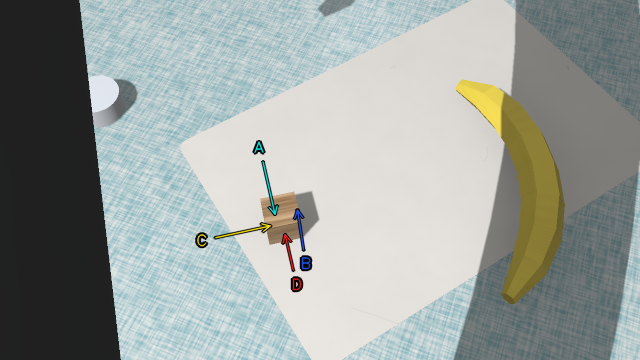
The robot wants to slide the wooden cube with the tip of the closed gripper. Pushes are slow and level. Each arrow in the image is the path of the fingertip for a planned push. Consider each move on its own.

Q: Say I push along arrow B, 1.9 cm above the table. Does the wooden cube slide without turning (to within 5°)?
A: No.

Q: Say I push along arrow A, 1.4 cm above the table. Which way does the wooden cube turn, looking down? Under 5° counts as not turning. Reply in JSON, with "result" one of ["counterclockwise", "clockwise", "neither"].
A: {"result": "counterclockwise"}

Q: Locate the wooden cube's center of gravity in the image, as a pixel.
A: (281, 218)
